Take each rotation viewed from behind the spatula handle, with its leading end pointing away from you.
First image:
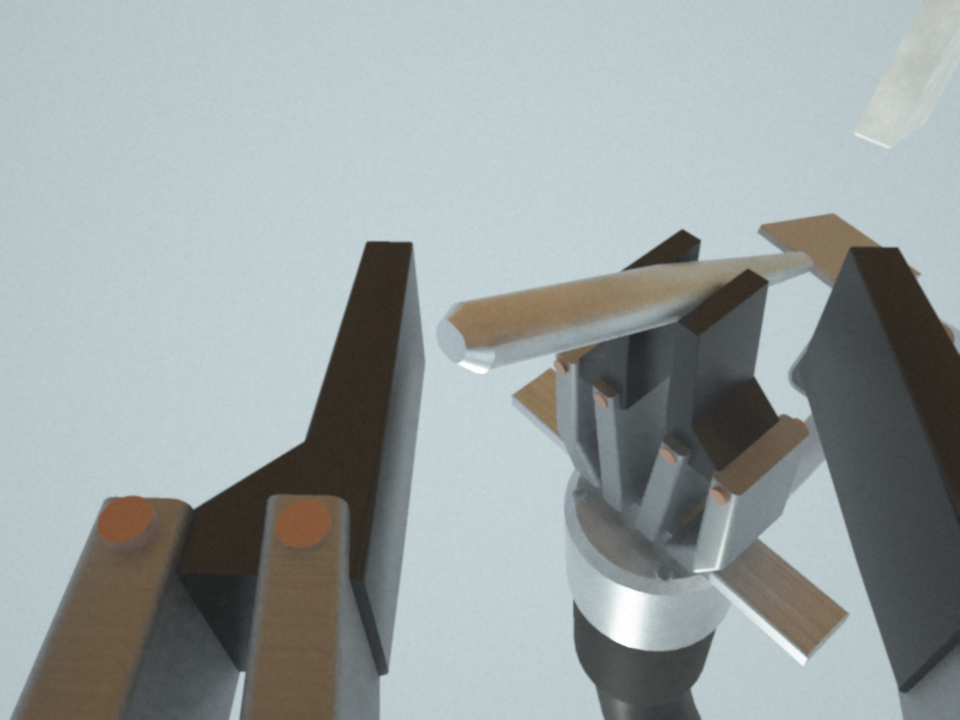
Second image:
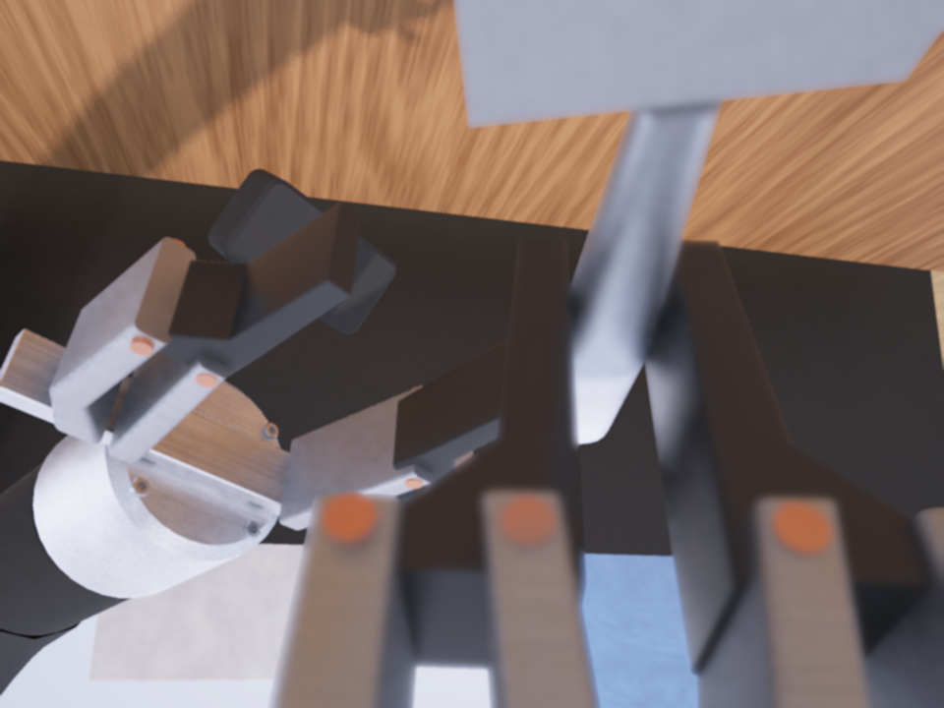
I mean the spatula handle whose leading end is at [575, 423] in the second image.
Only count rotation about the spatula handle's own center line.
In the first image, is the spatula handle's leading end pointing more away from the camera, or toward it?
Toward
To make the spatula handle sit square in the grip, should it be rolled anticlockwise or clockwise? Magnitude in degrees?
Clockwise, 6°
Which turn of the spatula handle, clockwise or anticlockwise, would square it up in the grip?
Clockwise
